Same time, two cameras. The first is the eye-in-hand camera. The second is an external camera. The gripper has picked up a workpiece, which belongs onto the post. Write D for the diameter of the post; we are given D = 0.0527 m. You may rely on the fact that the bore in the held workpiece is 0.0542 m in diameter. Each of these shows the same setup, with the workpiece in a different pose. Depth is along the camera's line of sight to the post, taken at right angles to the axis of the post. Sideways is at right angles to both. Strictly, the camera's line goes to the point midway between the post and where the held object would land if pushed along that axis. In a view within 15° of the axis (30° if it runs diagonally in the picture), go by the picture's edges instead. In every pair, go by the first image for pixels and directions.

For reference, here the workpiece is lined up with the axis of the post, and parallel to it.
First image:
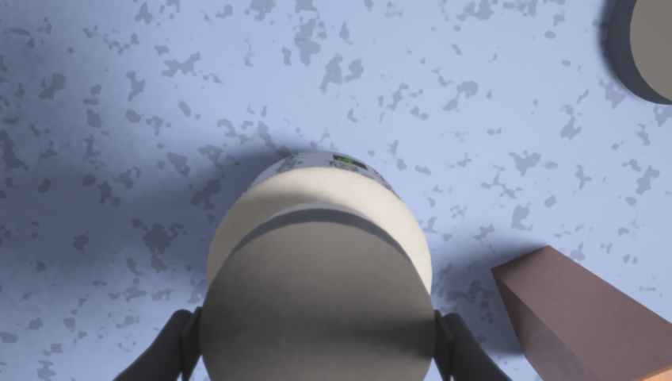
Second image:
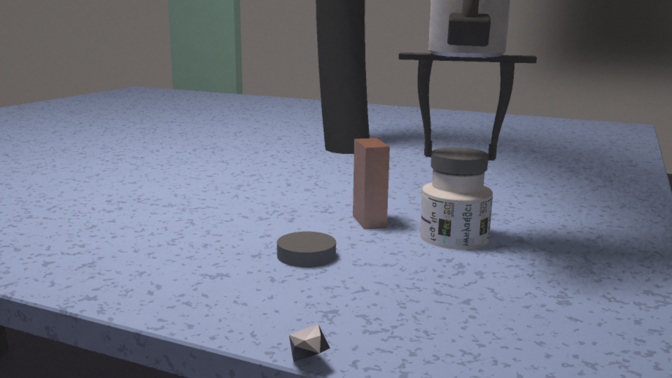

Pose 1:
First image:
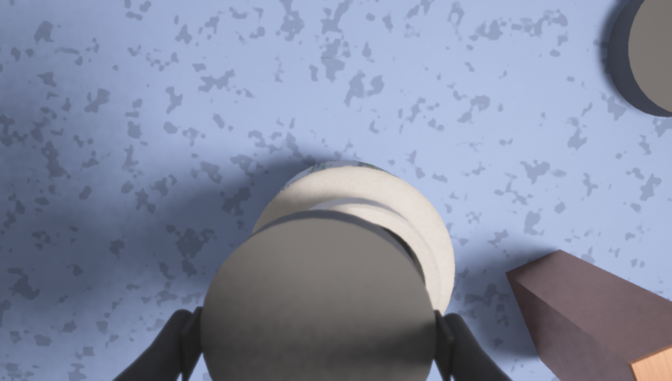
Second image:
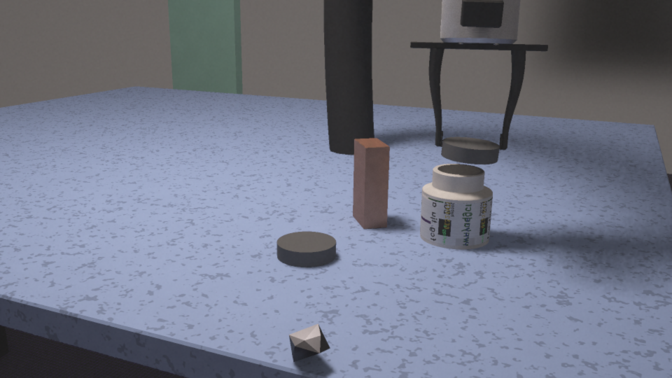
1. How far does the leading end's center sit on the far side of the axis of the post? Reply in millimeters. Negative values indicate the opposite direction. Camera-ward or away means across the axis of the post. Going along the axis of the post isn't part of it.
1.1

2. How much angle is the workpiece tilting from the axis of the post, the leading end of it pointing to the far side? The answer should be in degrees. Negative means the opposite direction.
0

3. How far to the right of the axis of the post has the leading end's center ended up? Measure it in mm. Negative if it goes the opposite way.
-9.9

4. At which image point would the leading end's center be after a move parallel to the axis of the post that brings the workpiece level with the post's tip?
(321, 298)

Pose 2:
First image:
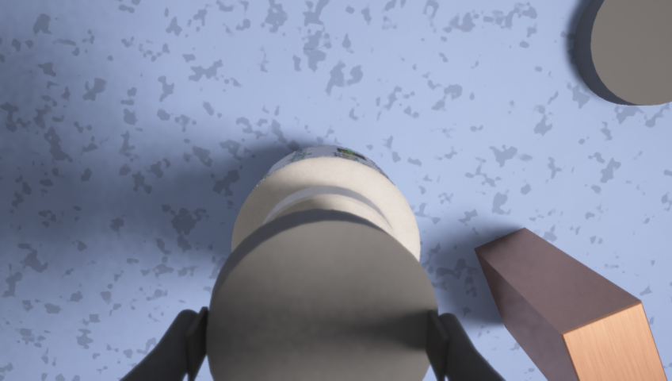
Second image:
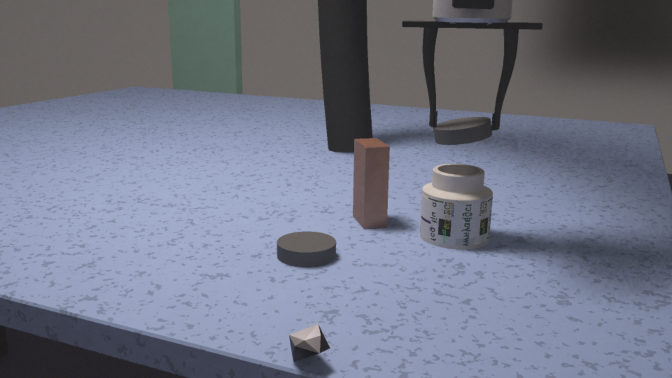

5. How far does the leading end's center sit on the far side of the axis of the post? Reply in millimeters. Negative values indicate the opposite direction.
-0.1

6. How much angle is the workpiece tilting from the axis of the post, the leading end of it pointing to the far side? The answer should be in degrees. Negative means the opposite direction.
1

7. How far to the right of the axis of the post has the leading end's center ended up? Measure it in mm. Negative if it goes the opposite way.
-2.6

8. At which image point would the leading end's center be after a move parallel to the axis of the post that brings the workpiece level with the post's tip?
(318, 270)

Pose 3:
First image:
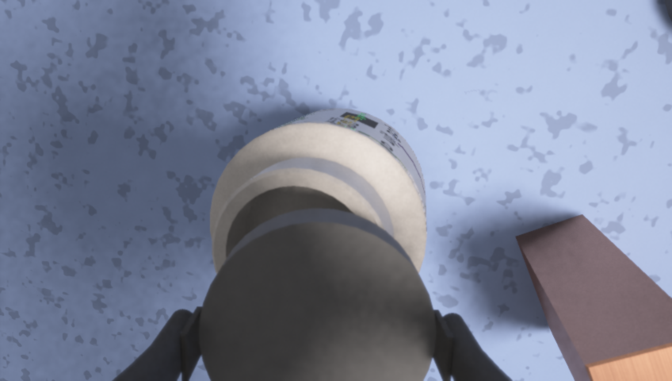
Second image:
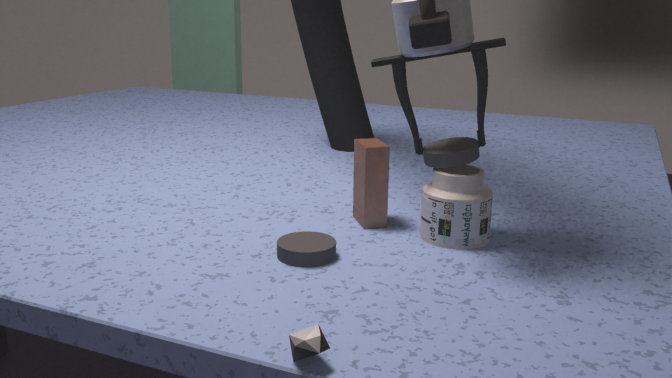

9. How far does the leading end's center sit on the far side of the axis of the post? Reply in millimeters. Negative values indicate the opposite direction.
6.8

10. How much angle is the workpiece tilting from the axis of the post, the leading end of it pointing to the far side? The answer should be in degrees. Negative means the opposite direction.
8

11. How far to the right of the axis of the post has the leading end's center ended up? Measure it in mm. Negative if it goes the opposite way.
11.6

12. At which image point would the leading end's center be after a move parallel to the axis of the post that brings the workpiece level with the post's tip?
(324, 297)

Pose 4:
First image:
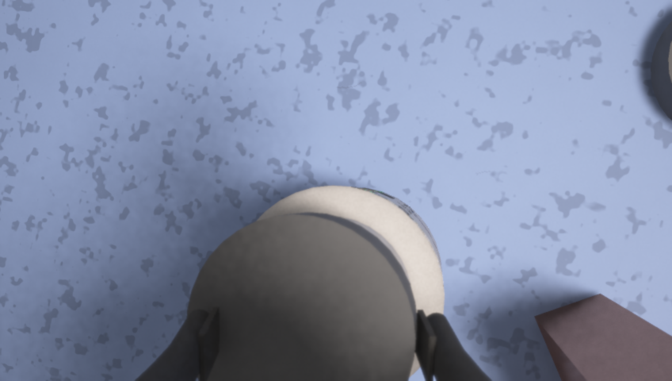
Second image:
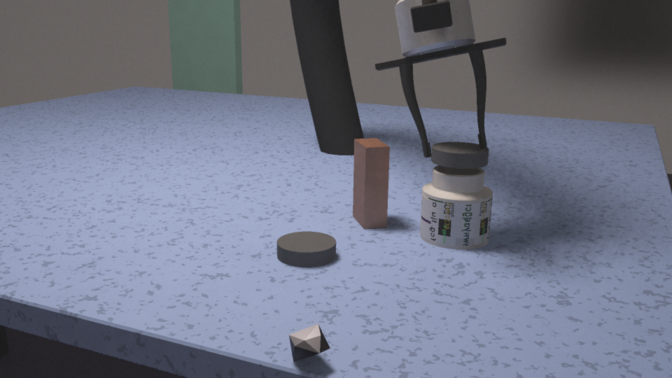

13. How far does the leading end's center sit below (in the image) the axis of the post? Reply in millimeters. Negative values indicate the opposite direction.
0.2

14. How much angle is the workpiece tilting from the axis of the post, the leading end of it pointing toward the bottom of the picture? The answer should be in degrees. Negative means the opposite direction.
0

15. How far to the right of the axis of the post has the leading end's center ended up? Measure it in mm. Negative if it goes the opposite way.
0.0

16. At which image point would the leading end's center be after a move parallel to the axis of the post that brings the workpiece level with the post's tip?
(317, 310)
